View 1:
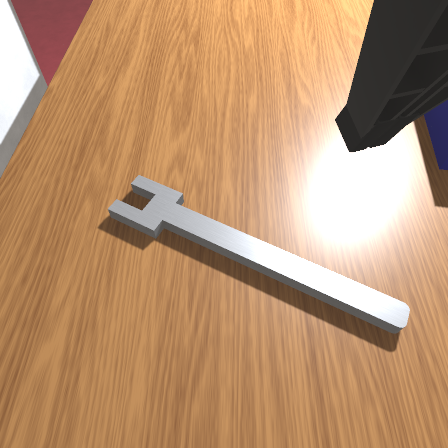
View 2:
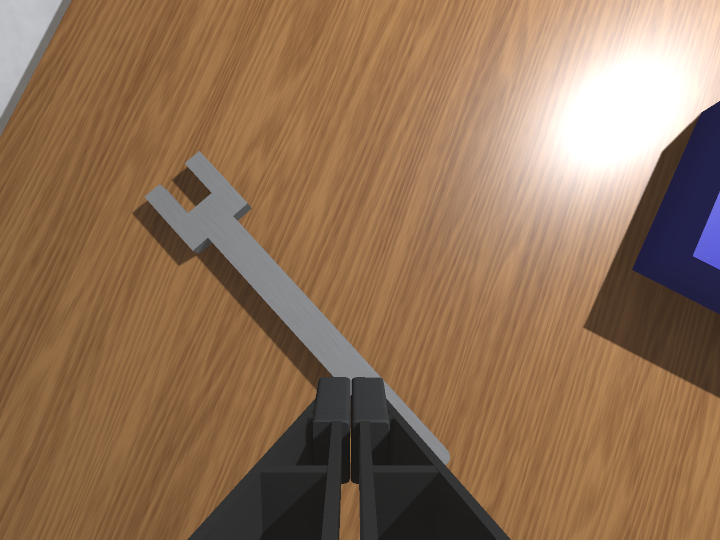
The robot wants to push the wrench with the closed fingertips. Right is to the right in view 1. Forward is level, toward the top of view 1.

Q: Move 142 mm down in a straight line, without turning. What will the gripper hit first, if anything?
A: The wrench
